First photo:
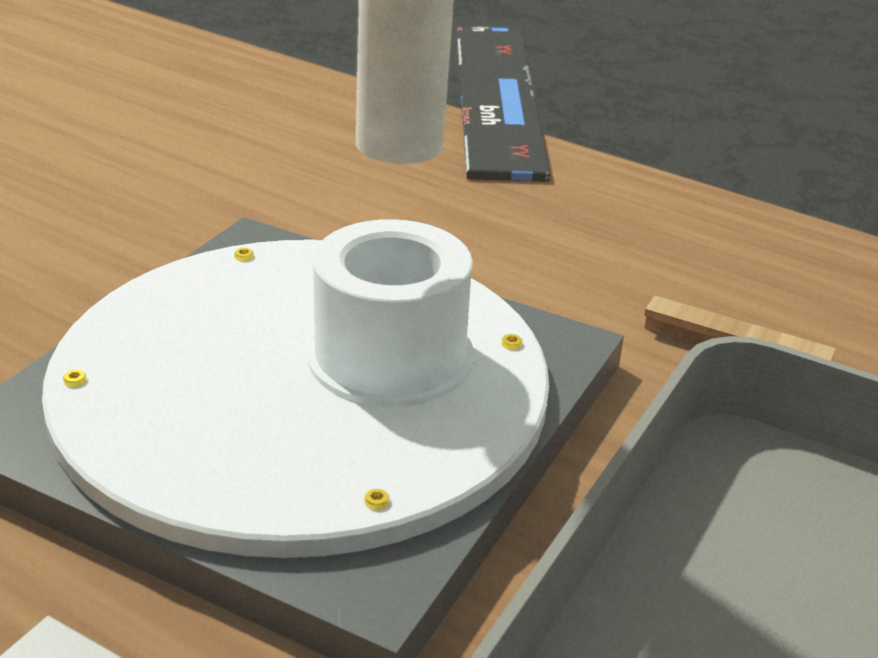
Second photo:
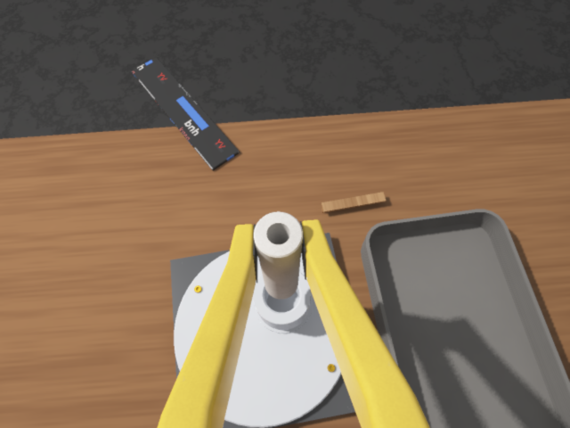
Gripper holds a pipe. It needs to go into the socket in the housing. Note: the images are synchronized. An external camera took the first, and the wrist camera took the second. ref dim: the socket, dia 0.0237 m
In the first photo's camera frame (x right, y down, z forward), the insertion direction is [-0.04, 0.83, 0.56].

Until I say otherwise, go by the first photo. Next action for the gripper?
It's lined up and straight, so push it straight in.
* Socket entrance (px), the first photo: (392, 257)
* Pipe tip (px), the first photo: (399, 144)
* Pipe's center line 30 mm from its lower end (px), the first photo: (405, 17)
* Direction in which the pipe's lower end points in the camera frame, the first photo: [-0.06, 0.82, 0.56]
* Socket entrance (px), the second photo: (281, 294)
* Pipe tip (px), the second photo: (281, 282)
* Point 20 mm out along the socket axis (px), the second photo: (280, 287)
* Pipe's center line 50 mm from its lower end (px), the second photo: (279, 255)
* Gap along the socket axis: 30 mm
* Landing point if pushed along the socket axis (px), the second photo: (283, 293)
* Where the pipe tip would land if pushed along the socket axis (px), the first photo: (396, 257)
